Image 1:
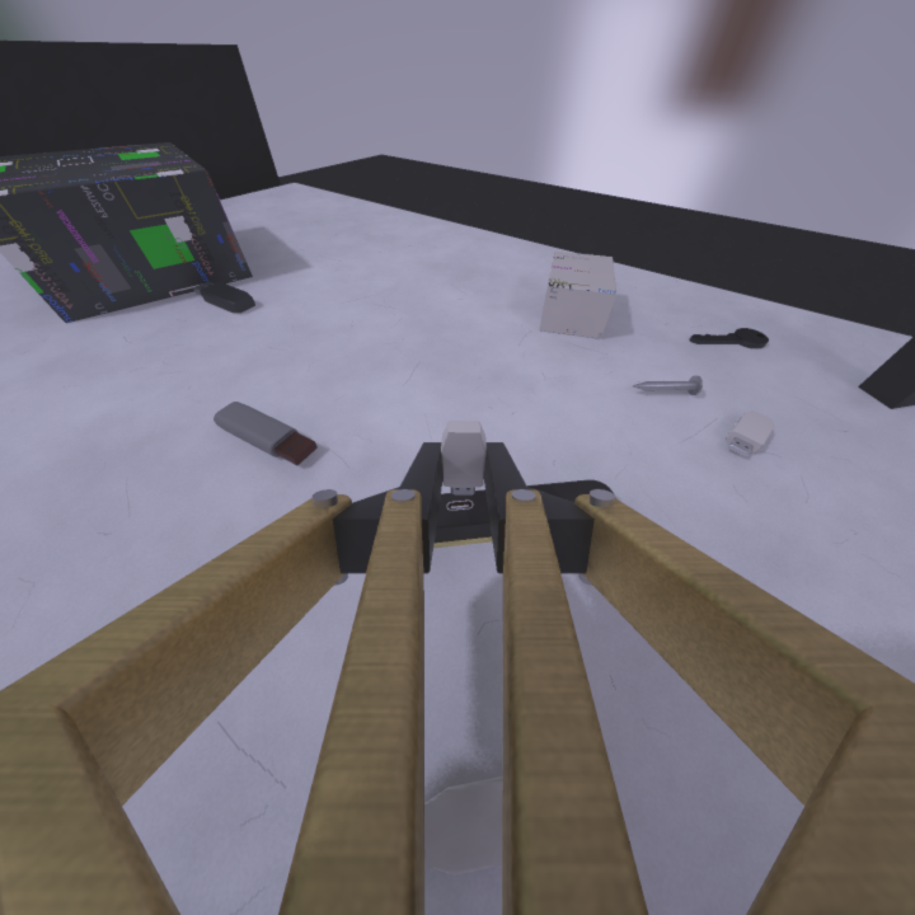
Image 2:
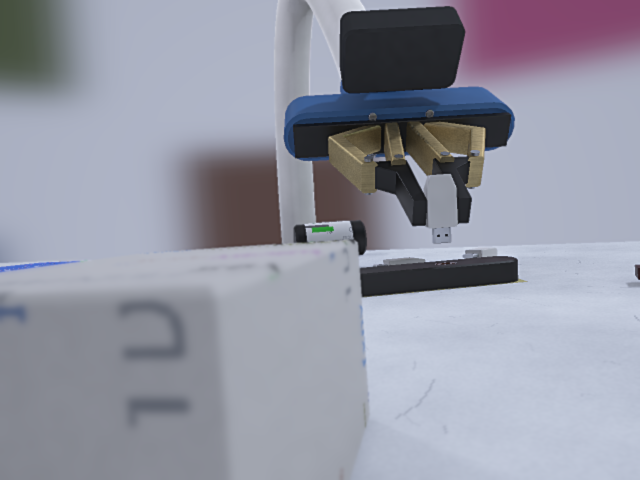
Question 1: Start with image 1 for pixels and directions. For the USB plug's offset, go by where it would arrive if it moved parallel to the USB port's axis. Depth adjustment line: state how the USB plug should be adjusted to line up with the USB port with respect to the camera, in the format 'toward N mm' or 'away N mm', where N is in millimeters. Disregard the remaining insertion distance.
away 1 mm
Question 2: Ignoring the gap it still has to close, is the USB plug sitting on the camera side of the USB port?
Yes
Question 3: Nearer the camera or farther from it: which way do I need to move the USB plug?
Farther from it.
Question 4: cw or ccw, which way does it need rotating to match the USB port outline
ccw
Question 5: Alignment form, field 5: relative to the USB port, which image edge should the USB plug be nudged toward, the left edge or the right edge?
Left edge
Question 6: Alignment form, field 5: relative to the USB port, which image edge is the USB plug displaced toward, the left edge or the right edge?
Right edge
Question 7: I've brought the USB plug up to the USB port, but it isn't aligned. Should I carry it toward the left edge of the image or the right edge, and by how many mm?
The left edge, 1 mm
